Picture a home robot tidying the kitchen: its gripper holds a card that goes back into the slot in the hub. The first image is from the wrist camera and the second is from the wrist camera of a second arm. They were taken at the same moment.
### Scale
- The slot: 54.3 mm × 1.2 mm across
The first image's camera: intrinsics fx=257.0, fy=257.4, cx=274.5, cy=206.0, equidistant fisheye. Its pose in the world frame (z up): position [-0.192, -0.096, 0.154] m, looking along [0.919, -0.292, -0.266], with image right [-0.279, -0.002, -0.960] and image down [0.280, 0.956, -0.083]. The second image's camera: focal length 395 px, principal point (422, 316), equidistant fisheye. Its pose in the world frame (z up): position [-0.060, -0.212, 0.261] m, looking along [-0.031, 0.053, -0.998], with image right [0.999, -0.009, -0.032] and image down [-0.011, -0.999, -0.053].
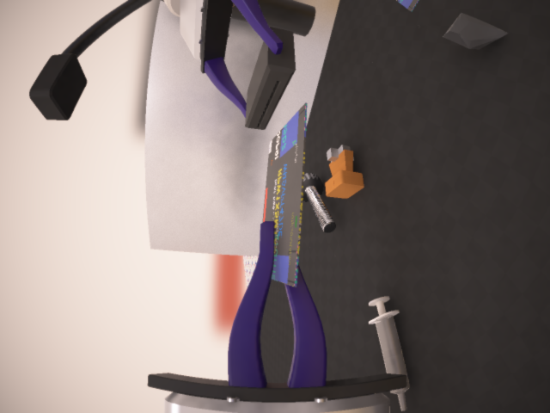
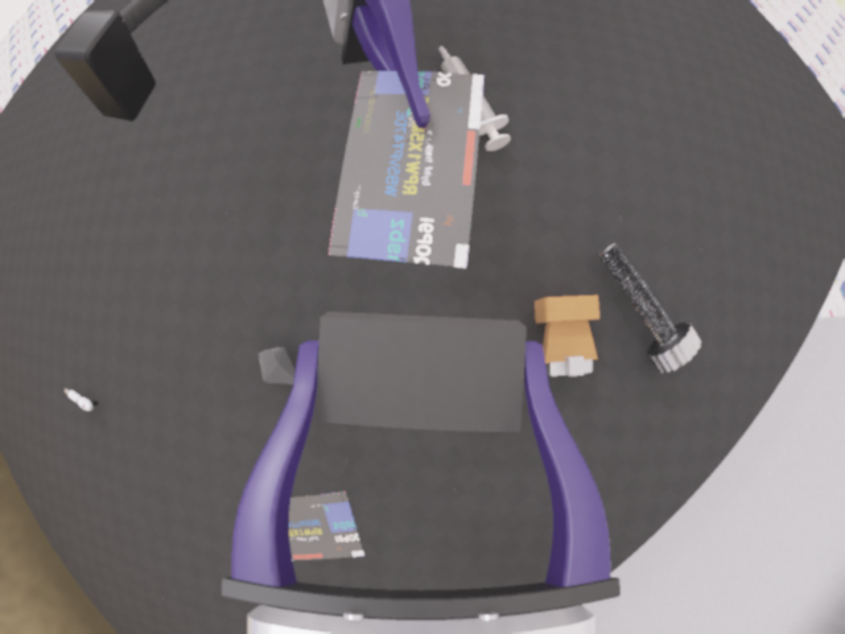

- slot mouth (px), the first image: (267, 107)
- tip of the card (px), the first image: (285, 125)
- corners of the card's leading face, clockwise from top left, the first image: (304, 103), (305, 104), (271, 141), (270, 141)
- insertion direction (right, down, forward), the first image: [0.00, -0.97, 0.23]
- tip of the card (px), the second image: (395, 260)
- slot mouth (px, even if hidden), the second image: (431, 317)
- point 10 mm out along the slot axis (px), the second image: (432, 289)
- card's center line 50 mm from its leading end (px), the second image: (411, 141)
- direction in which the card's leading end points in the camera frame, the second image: [-0.12, 0.99, 0.00]
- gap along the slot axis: 21.6 mm
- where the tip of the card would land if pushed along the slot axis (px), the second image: (392, 317)
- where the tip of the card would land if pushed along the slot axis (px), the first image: (285, 96)

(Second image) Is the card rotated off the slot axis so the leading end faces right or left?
left

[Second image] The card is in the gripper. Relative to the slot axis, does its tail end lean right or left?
right

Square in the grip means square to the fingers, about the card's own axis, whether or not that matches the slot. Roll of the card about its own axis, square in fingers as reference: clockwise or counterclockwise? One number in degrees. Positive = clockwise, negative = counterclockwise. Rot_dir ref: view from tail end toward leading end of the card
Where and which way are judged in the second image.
20.6

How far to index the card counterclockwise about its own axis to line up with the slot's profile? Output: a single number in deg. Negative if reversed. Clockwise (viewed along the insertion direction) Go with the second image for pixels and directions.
4.4

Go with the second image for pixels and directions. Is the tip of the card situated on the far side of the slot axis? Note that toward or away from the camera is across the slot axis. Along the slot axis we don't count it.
yes

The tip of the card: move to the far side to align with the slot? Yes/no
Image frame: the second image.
no

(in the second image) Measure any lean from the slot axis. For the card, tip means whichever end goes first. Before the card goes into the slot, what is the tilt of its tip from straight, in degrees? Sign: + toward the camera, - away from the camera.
-3.8°

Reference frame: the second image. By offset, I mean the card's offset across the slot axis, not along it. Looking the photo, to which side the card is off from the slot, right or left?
Left

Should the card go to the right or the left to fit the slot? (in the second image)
It should go to the right.

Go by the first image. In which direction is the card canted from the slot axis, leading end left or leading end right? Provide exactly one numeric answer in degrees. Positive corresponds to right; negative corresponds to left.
4.5

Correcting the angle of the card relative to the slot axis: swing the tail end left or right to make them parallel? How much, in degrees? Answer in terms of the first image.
right, 4.5°
